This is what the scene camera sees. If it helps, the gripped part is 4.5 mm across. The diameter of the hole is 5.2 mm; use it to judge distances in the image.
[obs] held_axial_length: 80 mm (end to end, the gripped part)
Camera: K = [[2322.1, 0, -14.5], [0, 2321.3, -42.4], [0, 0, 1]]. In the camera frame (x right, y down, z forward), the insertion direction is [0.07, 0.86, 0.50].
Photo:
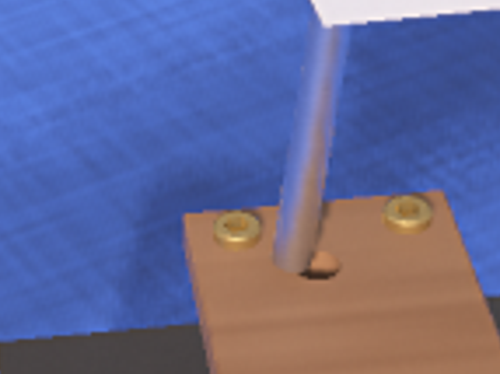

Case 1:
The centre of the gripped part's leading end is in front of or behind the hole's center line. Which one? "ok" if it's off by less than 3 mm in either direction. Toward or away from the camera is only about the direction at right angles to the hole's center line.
ok

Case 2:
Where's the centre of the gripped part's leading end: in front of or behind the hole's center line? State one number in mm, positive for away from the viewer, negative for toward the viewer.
-0.7

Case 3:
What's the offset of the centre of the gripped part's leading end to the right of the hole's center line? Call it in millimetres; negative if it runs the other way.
-2.9

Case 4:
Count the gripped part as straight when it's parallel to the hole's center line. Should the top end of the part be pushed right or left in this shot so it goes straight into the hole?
Left.

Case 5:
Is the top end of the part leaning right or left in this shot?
Right.

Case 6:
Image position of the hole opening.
(317, 265)

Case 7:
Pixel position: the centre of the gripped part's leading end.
(291, 259)

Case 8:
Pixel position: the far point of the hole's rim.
(317, 251)

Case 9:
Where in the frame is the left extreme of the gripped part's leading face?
(271, 257)

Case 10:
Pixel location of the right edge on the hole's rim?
(341, 265)

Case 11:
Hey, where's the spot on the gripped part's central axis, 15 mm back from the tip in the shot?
(309, 150)

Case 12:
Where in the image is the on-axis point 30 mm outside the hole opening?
(316, 38)

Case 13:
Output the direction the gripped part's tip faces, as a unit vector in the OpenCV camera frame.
[-0.06, 0.85, 0.51]

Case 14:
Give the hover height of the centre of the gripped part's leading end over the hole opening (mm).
1.3

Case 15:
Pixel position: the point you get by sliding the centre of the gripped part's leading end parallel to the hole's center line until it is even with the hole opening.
(291, 269)
